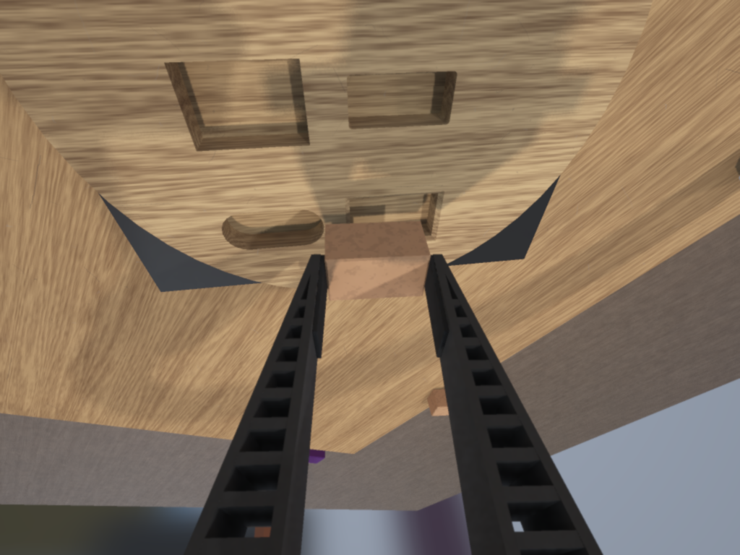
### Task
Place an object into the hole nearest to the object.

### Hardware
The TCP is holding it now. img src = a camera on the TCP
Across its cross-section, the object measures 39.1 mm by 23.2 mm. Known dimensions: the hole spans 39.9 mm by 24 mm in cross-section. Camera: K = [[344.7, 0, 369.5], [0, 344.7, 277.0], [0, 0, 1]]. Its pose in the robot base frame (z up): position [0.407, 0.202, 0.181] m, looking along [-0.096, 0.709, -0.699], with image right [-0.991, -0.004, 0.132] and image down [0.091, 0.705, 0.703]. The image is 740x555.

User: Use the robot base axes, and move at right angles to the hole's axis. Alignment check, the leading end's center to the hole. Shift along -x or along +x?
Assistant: -x

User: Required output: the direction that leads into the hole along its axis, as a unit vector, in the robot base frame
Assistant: [0.00, 0.00, -1.00]

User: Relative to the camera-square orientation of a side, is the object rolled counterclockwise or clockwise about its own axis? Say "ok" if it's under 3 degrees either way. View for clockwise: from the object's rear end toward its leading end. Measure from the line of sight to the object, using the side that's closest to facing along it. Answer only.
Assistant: clockwise

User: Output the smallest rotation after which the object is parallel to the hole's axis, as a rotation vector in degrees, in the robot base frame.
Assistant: [1, -3, 0]

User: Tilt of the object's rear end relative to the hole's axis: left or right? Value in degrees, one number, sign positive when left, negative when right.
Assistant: +3

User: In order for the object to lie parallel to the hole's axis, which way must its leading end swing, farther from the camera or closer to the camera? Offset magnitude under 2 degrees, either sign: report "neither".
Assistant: neither

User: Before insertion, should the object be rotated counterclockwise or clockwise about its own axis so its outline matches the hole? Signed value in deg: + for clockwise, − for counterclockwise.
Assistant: -1
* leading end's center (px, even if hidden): [372, 243]
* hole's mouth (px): [393, 221]
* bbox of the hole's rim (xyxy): [349, 195, 439, 244]
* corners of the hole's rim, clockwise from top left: [349, 201], [439, 195], [432, 238], [351, 244]
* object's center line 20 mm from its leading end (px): [376, 276]
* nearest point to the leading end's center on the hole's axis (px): [399, 238]
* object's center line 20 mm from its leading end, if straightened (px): [379, 275]
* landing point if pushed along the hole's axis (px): [368, 225]
